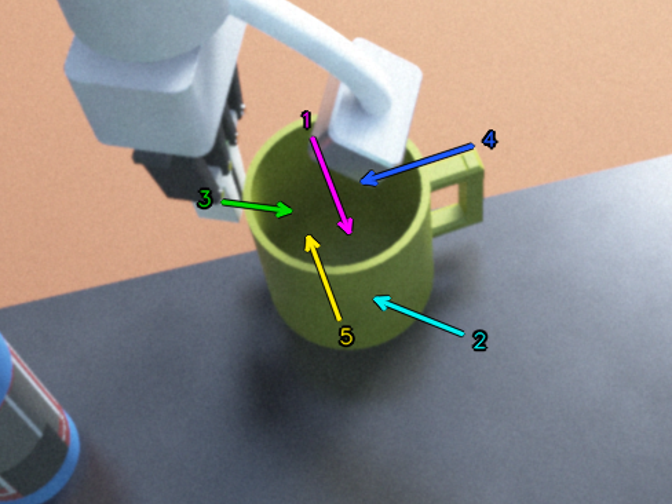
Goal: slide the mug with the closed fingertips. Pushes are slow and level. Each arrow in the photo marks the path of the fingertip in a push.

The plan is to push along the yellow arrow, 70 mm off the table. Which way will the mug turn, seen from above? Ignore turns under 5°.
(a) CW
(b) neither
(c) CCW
a
